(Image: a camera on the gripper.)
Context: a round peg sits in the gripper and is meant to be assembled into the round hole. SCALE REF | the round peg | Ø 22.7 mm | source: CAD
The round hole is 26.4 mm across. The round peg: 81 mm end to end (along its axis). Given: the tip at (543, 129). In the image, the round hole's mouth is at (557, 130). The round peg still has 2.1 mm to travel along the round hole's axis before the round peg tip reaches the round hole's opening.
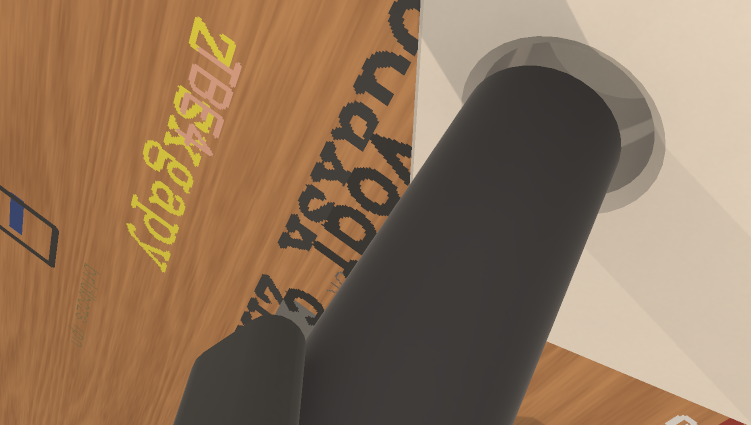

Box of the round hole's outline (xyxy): [473, 49, 650, 203]
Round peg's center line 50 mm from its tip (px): (406, 385)
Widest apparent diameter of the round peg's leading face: 133 px
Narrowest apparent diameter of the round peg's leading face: 107 px
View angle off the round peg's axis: 36.1°
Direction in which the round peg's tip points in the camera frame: [0.42, -0.58, 0.70]
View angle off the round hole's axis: 39.6°
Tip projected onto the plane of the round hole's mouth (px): (548, 121)
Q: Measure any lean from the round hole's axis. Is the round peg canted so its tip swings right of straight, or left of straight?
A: Left
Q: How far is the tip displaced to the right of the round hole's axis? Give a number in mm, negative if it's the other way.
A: -1.8
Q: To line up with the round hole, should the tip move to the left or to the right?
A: Right
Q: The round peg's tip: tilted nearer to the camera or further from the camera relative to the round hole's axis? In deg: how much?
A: Further, 4.0°
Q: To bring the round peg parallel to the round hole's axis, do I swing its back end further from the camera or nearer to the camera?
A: Further
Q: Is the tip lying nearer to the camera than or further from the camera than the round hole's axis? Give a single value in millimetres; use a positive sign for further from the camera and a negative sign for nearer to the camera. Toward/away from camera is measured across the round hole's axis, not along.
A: -0.5
